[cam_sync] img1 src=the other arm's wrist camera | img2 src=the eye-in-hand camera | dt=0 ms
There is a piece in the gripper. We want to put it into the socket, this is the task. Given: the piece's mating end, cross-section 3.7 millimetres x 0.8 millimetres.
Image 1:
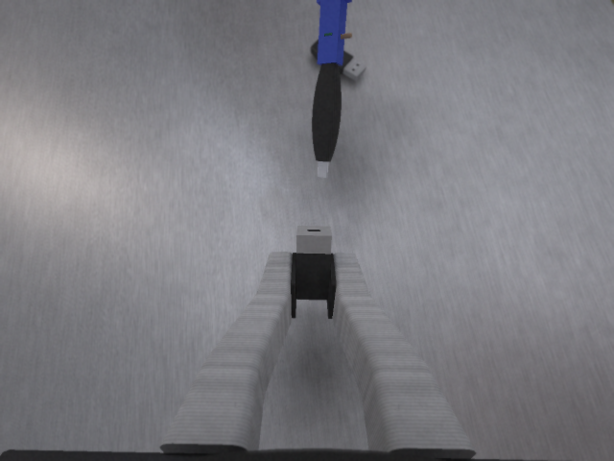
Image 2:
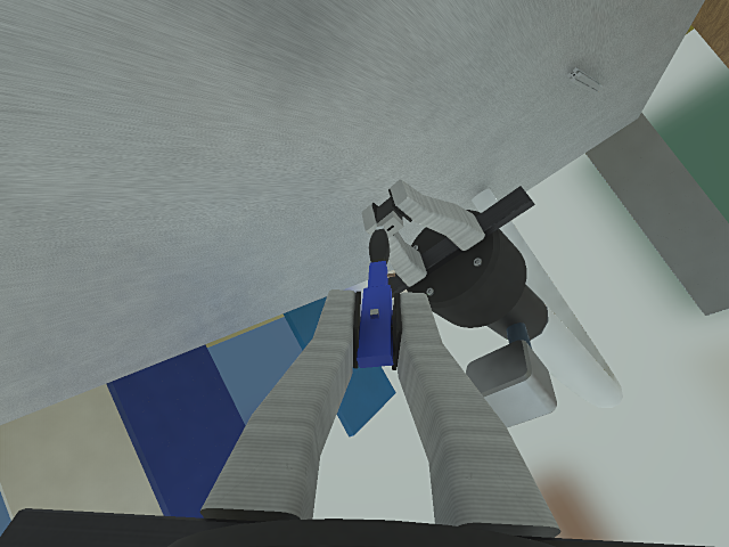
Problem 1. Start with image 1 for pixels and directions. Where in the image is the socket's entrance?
[314, 230]
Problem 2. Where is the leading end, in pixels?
[322, 177]
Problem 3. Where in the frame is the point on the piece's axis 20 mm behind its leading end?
[326, 111]
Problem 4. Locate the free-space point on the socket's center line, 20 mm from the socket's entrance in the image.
[316, 166]
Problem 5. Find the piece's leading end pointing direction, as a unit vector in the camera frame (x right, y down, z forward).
[-0.05, 0.94, 0.33]
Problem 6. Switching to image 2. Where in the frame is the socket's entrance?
[390, 228]
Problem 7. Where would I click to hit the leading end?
[380, 227]
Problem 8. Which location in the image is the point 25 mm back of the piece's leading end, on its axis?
[379, 256]
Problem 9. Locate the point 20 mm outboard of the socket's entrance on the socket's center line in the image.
[391, 251]
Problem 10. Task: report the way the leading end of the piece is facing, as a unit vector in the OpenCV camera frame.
[0.07, -0.57, 0.82]
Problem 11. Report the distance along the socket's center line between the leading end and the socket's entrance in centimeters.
1.46 cm
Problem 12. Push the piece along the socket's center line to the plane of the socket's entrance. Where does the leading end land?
[380, 211]
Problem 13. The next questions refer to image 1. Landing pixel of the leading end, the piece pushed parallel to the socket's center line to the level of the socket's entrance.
[320, 218]
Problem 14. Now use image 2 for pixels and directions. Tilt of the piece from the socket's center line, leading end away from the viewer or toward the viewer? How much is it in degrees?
4.1° away
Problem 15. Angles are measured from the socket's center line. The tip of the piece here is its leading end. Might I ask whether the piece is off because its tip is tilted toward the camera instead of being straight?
No
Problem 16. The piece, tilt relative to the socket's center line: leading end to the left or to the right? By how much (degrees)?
1.2° right
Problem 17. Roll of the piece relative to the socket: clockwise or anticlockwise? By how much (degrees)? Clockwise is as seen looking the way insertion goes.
Unclear from this view: probably between 35.0° clockwise and 5.0° clockwise. I'd look again from closer, or from another side.
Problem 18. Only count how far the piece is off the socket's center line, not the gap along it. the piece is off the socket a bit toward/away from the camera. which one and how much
toward, 9.7 mm
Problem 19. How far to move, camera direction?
9.7 mm away from the camera.
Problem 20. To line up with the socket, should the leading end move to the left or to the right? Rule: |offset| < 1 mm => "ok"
right
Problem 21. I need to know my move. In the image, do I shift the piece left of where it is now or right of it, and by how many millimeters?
Right of it, 4.8 mm
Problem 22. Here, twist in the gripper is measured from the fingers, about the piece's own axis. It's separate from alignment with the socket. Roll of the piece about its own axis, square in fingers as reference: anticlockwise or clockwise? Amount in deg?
Unclear from this view: probably between 13.0° clockwise and 17.0° anticlockwise. I'd look again from closer, or from another side.
